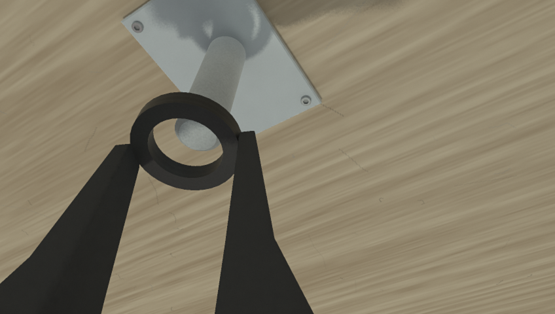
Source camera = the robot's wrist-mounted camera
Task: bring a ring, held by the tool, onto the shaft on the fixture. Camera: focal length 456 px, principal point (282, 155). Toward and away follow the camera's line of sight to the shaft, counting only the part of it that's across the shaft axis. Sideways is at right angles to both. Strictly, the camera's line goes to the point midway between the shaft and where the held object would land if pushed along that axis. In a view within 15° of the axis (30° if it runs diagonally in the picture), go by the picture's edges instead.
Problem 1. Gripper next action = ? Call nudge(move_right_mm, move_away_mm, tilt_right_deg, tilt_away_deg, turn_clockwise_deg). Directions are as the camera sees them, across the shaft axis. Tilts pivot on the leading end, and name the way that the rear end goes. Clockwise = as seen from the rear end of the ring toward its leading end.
nudge(2.2, -1.1, 0, 1, 0)

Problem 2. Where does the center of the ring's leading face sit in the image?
(189, 138)

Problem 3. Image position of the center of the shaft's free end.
(197, 135)

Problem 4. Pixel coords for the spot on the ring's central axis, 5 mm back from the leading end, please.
(186, 147)

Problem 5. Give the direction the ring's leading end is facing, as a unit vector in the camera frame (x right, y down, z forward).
[0.06, -0.62, 0.78]

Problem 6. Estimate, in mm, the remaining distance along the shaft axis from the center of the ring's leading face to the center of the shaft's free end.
1.4 mm

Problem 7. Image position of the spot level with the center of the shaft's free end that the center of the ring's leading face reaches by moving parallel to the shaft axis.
(190, 135)
